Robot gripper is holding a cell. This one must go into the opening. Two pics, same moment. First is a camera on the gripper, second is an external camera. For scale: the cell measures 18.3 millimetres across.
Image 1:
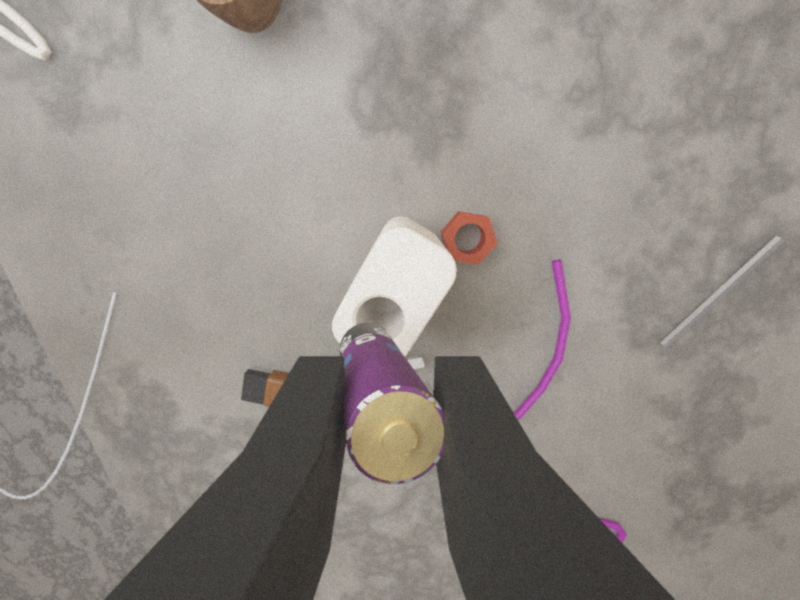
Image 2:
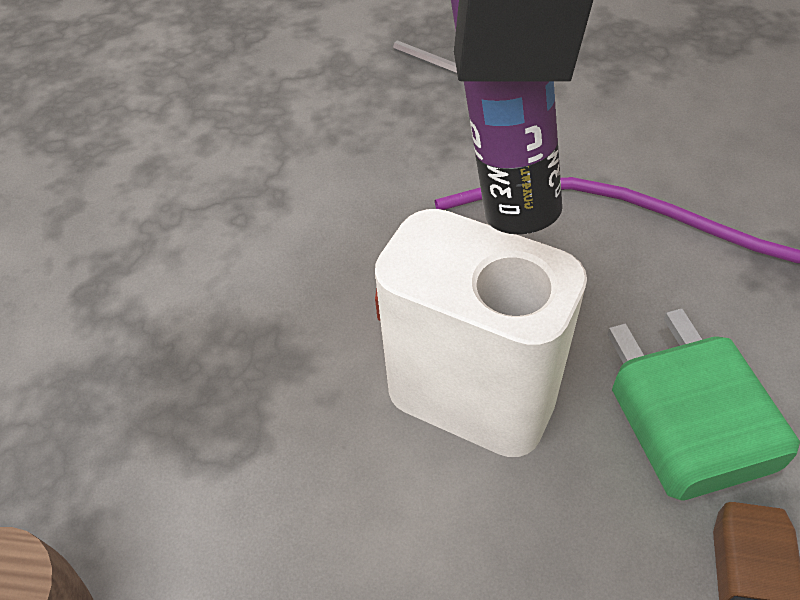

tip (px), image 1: (366, 348)
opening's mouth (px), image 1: (380, 321)
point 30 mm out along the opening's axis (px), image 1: (375, 349)
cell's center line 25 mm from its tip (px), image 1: (374, 370)
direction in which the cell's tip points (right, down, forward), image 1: [-0.14, -0.12, 0.98]
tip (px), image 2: (523, 211)
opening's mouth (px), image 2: (514, 282)
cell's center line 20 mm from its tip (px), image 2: (515, 139)
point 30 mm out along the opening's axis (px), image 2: (524, 206)
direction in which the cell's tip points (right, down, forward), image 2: [0.20, 0.71, 0.67]
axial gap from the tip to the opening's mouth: 31.3 mm
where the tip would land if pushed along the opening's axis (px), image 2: (513, 291)
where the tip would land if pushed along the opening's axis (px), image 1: (372, 319)
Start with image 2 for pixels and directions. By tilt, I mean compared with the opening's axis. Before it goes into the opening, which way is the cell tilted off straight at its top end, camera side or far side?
Far side
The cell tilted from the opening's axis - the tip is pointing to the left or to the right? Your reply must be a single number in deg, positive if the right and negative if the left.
10.9
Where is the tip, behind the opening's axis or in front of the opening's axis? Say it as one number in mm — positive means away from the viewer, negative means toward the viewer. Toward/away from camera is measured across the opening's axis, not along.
-3.0
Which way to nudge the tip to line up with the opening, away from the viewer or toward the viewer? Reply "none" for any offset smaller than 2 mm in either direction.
away
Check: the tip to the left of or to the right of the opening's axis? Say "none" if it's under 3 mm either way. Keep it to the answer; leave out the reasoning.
none
